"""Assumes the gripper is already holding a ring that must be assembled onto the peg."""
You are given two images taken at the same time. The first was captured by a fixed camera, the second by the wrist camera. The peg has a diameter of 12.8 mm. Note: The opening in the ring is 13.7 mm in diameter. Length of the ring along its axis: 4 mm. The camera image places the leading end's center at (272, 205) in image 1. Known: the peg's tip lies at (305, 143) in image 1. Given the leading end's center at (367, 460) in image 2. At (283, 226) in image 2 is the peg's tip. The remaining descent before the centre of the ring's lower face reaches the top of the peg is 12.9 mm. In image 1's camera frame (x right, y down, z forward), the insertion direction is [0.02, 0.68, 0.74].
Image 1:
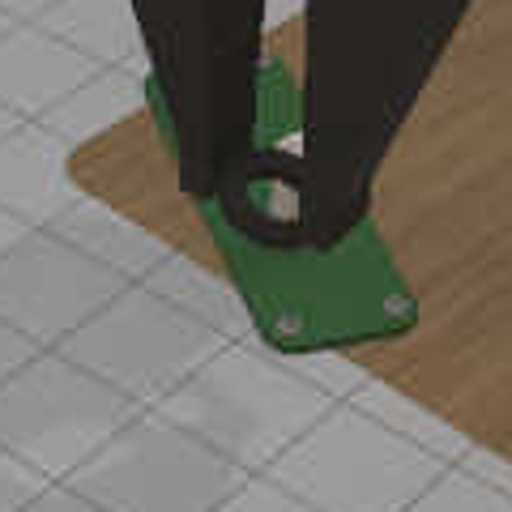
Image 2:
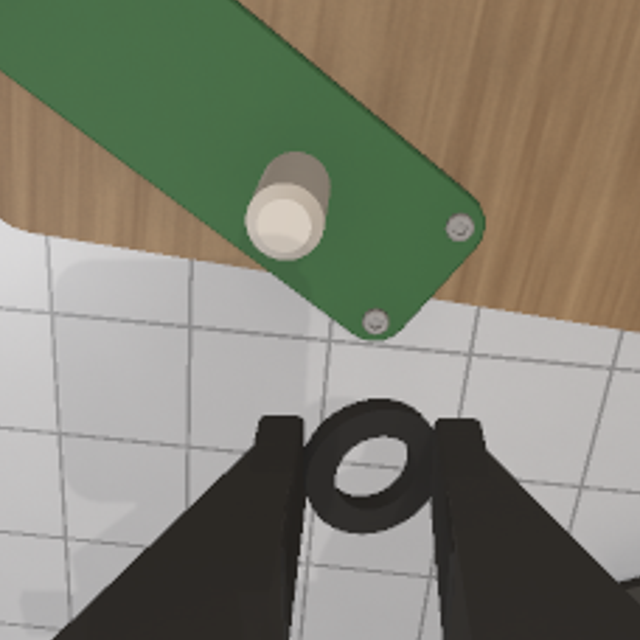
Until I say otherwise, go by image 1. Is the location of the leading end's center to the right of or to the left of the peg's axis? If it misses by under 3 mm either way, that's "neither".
Left
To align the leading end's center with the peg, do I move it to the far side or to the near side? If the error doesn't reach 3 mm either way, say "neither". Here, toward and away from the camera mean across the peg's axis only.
Far side
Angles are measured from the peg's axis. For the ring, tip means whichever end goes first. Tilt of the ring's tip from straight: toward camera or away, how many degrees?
Away, 10°
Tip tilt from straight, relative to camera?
10° away from the camera.
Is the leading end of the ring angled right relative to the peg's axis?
No
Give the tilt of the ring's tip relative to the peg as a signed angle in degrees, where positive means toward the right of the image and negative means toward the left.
-16°
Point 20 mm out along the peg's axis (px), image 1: (311, 67)
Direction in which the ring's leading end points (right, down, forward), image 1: [-0.24, 0.50, 0.83]
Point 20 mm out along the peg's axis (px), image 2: (271, 268)
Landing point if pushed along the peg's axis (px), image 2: (368, 422)
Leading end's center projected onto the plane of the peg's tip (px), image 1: (268, 254)
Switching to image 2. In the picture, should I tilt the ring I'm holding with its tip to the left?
No
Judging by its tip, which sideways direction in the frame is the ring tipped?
Left
